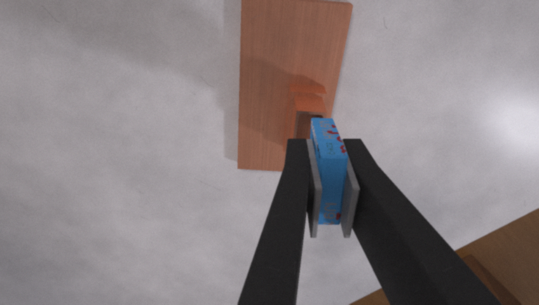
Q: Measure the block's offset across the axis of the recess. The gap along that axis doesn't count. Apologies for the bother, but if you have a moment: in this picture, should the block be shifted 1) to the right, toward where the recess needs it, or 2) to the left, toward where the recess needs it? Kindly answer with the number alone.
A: 2
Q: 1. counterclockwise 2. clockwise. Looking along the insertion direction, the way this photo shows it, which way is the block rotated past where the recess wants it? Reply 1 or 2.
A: 1
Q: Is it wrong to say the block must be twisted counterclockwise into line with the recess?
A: Yes
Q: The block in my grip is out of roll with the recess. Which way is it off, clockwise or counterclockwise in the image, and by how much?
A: Counterclockwise, by 4°.
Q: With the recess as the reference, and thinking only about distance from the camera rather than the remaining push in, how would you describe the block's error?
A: Closer to the camera than the target
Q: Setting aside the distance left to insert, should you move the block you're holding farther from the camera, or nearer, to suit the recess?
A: Farther
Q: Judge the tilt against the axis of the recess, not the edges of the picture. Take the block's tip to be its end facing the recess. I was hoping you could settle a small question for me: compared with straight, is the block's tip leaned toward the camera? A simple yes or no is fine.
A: No
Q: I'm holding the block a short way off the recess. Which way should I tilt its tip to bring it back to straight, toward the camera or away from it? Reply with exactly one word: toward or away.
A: toward
